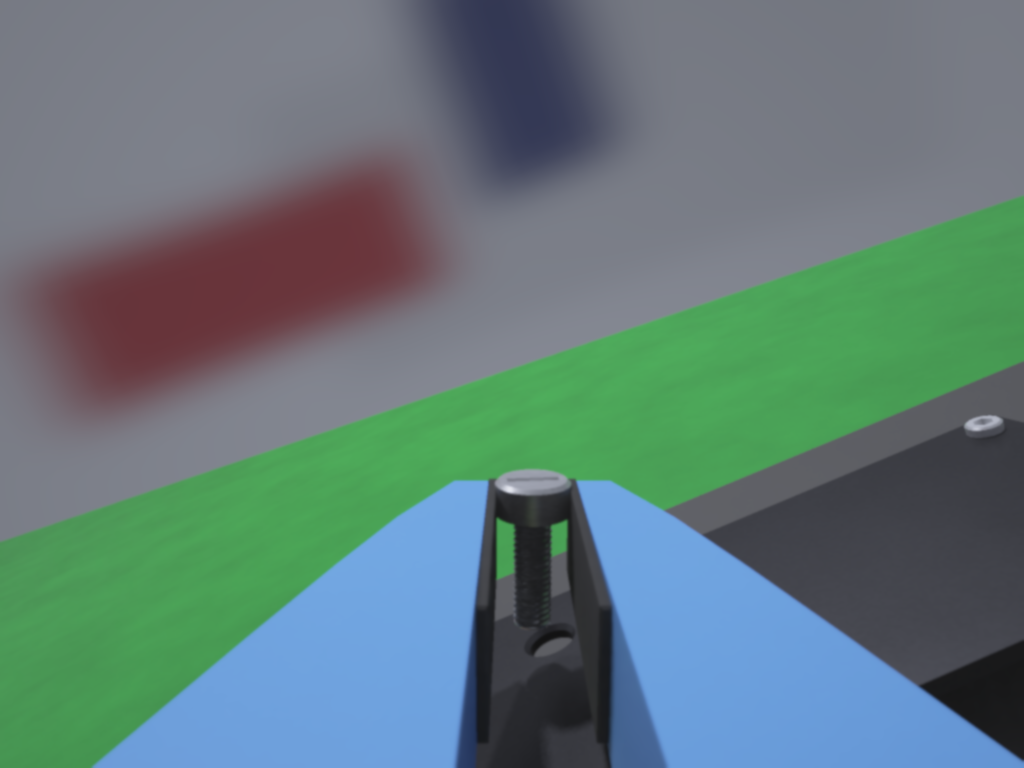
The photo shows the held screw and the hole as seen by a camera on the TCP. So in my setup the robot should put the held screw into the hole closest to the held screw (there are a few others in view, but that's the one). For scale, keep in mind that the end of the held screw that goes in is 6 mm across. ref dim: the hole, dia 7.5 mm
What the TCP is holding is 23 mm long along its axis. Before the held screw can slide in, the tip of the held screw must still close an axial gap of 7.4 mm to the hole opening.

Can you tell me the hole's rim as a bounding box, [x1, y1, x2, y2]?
[528, 625, 570, 653]

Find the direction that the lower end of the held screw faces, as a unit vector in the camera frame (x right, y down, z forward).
[0.00, 0.99, 0.17]

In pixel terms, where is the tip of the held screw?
(532, 621)

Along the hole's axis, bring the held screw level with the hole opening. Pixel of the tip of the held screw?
(548, 662)

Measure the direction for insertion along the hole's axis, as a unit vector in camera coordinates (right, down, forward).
[0.36, 0.92, 0.17]

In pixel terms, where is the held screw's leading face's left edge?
(513, 623)

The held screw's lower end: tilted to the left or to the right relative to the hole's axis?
Left

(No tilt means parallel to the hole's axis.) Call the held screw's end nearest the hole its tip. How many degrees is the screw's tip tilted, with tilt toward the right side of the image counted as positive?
-21°

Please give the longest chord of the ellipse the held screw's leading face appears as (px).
37 px

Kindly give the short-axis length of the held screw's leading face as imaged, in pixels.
18 px

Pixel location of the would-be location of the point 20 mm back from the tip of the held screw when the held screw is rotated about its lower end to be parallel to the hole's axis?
(485, 506)

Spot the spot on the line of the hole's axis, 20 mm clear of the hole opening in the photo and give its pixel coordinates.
(506, 532)

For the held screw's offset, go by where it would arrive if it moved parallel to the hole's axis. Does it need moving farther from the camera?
Yes.

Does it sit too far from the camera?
No.

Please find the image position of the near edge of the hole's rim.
(554, 650)

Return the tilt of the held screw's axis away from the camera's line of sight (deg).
62 degrees

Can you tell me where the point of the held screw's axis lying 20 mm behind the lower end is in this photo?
(532, 498)

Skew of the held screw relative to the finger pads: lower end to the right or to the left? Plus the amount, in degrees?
0 degrees

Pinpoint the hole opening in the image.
(549, 639)
